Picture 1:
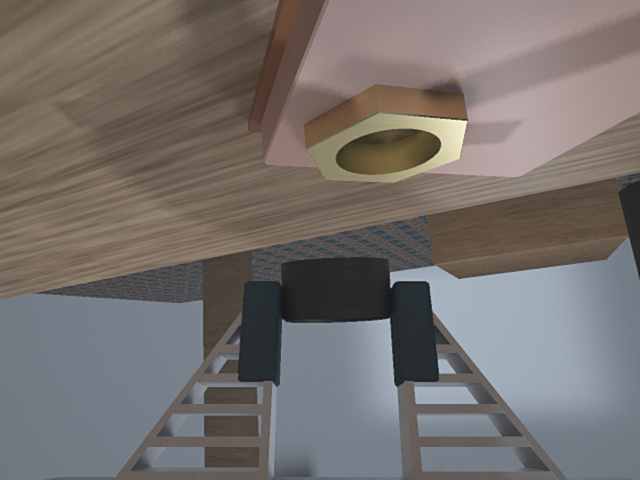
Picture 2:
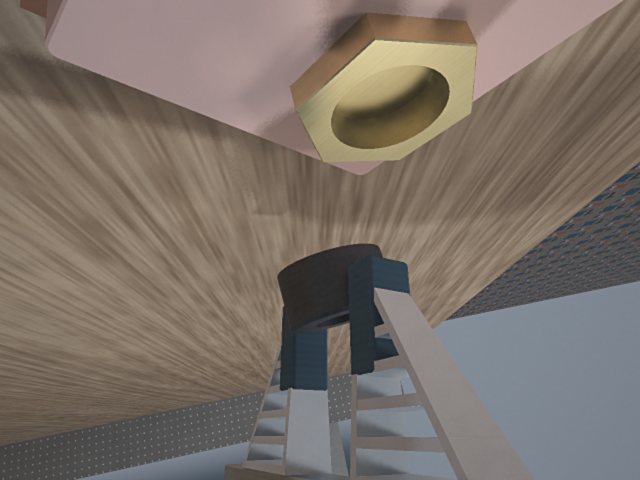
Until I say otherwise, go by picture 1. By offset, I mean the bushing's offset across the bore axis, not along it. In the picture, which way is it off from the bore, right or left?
left

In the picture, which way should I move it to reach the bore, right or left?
right

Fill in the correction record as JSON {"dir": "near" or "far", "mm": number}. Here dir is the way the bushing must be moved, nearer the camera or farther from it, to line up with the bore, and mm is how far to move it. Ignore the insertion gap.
{"dir": "far", "mm": 20}

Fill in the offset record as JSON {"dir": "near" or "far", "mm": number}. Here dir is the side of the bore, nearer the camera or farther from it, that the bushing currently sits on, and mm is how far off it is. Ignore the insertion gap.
{"dir": "near", "mm": 20}

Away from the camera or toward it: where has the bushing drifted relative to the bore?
Toward it

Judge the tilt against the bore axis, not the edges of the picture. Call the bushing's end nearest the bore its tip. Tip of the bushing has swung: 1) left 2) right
2

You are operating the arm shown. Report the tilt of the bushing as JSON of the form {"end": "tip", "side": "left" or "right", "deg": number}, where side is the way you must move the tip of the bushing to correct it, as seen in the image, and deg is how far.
{"end": "tip", "side": "left", "deg": 3}

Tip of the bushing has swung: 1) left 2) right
2

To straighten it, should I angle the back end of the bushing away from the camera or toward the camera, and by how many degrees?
Toward the camera, 6 degrees

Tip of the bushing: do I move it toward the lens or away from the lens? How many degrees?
Away from the lens, 6°
